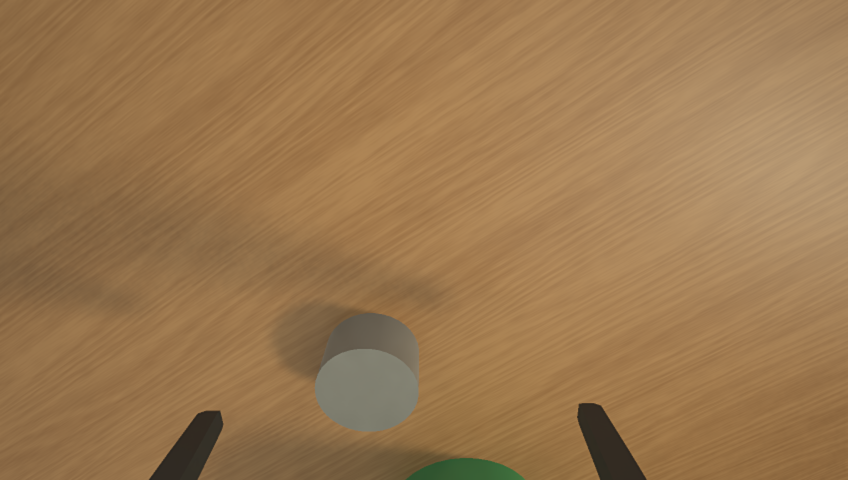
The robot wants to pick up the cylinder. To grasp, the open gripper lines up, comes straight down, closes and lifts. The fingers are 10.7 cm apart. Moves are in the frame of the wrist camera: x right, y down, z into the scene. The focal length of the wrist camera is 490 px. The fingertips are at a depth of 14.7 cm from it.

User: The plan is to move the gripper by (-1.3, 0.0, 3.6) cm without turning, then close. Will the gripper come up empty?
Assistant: No

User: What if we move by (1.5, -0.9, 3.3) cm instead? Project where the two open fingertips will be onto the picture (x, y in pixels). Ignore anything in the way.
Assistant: (298, 361) and (589, 354)

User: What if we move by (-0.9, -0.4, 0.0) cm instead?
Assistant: (191, 404) and (547, 397)

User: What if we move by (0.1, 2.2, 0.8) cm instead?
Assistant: (235, 477) and (573, 471)

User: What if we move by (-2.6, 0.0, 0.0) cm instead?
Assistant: (134, 417) and (489, 410)
